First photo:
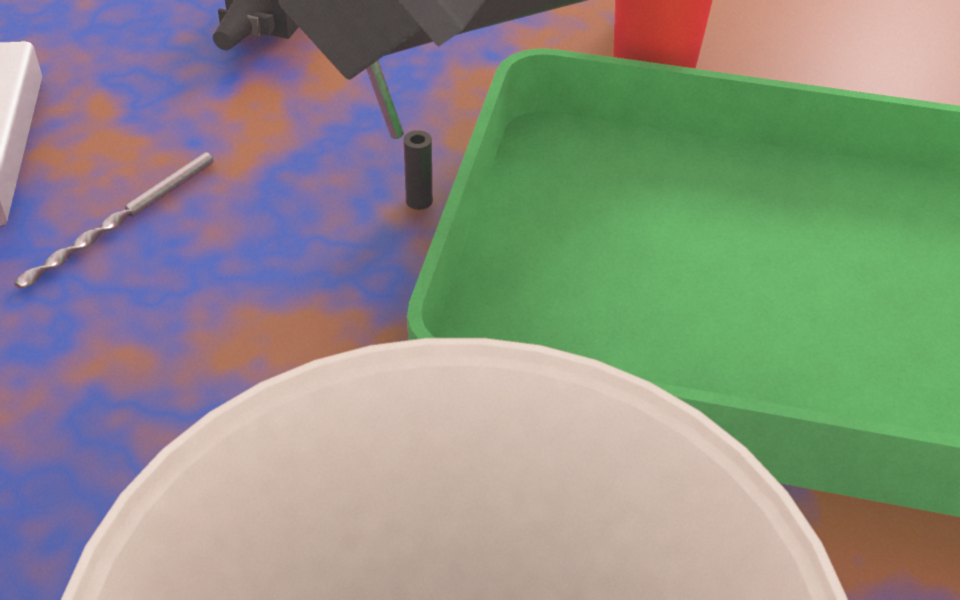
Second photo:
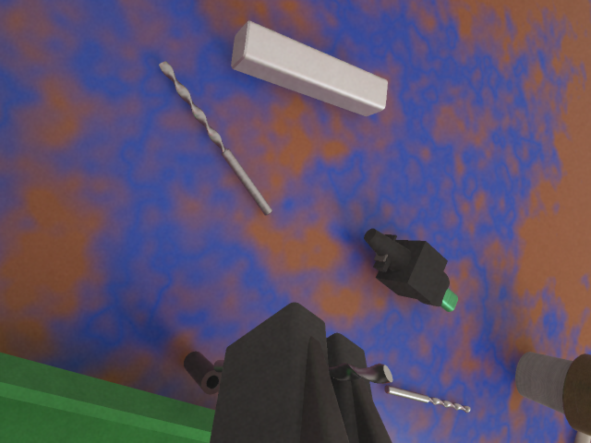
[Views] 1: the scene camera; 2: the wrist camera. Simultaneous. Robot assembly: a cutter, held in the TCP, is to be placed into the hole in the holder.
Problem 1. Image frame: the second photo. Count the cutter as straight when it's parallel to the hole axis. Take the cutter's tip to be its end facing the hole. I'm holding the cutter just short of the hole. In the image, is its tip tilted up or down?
Down
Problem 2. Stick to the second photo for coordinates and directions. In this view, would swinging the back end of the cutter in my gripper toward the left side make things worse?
No
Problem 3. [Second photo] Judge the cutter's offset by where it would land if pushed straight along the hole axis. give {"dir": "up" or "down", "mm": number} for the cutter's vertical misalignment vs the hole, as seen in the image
{"dir": "up", "mm": 4.1}
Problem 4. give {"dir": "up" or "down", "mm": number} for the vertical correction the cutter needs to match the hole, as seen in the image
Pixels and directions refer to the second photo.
{"dir": "down", "mm": 4.1}
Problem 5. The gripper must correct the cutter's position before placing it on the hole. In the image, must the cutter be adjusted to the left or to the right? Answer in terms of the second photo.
To the left
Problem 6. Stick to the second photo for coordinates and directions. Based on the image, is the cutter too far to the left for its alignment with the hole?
No
